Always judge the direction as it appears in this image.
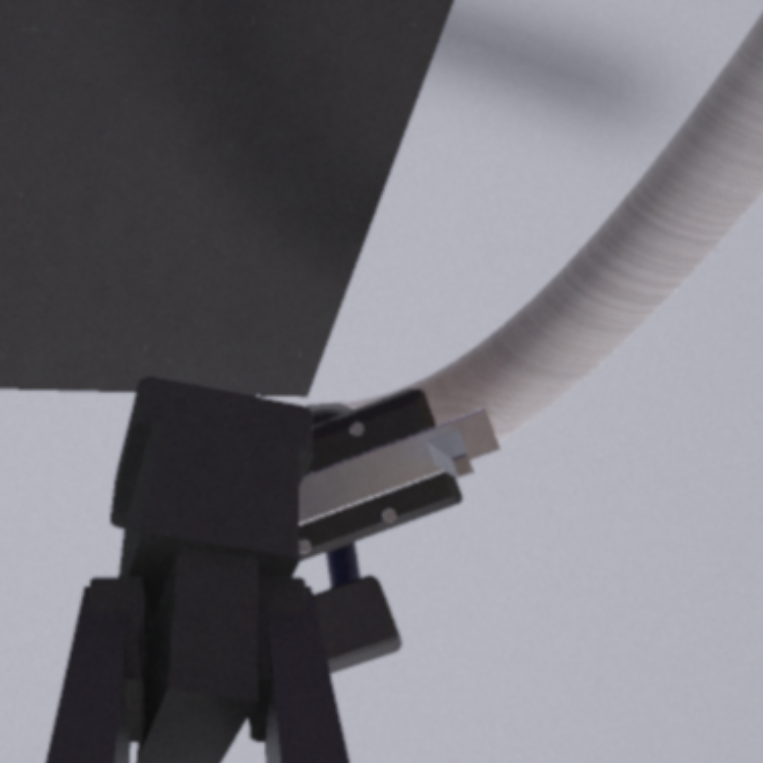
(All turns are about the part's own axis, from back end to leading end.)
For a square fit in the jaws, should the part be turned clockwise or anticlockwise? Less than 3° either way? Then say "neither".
Anticlockwise
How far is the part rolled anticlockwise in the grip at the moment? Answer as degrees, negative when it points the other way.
-12
